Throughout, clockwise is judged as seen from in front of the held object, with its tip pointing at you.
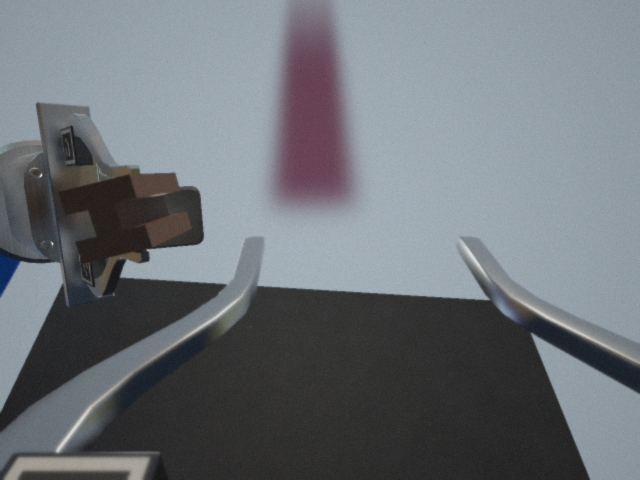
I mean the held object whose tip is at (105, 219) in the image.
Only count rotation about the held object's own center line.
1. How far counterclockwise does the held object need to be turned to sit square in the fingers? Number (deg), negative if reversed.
-11
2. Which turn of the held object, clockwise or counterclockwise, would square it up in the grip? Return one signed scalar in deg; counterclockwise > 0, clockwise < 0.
-11
